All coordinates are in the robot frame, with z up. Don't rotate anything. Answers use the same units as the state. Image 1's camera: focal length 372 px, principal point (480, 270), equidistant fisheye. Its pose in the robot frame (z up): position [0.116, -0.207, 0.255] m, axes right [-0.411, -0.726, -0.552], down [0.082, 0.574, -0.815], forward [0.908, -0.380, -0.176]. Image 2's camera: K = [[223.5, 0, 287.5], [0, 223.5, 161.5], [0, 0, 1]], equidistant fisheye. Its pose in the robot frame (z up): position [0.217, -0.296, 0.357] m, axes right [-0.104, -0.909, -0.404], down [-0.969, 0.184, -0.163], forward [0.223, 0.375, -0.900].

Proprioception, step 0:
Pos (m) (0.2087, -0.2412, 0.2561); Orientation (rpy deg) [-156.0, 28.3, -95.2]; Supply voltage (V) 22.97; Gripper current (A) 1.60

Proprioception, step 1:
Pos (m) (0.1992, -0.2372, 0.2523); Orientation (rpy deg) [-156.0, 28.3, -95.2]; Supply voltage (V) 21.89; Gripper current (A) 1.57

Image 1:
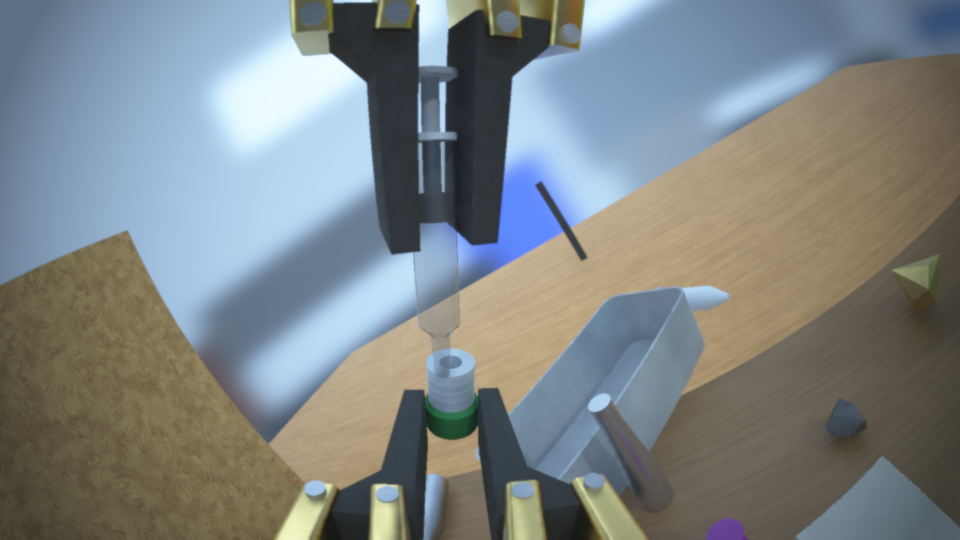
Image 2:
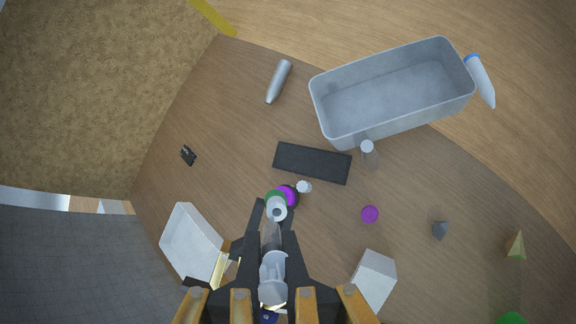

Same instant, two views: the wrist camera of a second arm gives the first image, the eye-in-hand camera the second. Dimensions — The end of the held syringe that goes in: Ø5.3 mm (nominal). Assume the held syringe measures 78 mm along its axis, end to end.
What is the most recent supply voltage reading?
21.89 V

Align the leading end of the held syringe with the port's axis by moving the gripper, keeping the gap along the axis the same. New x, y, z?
(0.2036, -0.2419, 0.2522)

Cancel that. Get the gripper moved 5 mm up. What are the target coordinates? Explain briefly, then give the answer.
Now at (0.1992, -0.2372, 0.2523)
Move by (0.0000, 0.0000, 0.0050)
x: 0.1992 + 0.0000 = 0.1992
y: -0.2372 + 0.0000 = -0.2372
z: 0.2523 + 0.0050 = 0.2573
Final answer: (0.1992, -0.2372, 0.2573)
